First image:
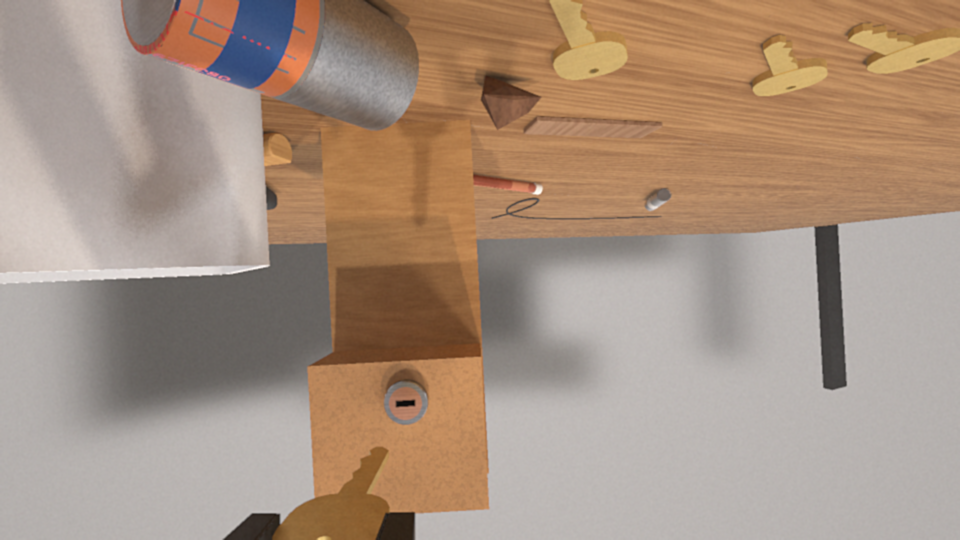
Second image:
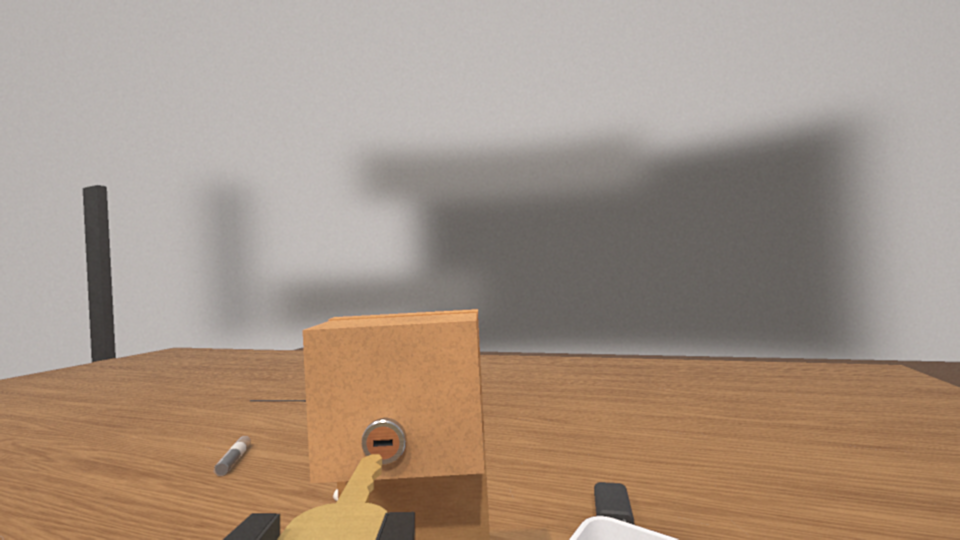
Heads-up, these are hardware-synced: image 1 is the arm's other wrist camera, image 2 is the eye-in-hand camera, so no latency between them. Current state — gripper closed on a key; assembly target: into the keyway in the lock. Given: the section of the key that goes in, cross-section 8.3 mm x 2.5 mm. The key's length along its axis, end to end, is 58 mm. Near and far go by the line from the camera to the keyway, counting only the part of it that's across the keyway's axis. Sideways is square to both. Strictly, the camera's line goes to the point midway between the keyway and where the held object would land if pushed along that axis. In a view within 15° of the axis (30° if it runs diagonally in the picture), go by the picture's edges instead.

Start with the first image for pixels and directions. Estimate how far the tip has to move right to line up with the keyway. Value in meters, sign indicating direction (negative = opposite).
+0.0003

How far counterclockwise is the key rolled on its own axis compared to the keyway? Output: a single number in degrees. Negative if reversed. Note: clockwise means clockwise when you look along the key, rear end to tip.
-3

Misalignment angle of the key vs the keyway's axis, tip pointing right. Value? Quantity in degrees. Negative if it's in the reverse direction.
+1

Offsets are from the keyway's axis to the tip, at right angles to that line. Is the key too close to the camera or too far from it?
Too far

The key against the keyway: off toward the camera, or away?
away
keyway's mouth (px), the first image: (405,403)
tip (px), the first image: (379,450)
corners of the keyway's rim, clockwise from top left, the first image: (395,400), (415,399), (415,406), (395,407)
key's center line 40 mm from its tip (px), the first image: (341,516)
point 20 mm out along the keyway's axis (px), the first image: (396,420)
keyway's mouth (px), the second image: (383,442)
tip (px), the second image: (375,457)
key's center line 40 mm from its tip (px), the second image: (340,526)
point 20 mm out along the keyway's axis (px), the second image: (371,464)
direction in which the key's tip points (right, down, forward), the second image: [-0.02, 0.00, 1.00]
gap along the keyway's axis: 0.0300 m
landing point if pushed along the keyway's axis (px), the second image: (392,426)
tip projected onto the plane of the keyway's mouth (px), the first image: (395,420)

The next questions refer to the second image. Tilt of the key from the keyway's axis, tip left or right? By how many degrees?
left, 1°

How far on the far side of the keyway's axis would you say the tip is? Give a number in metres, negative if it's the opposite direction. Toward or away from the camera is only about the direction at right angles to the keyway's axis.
-0.0084

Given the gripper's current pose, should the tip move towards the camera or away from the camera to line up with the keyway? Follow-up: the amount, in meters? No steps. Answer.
away, 0.0084 m

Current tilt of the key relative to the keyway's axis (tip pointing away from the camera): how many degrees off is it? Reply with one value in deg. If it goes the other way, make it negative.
0

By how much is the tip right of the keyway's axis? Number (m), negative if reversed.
+0.0003
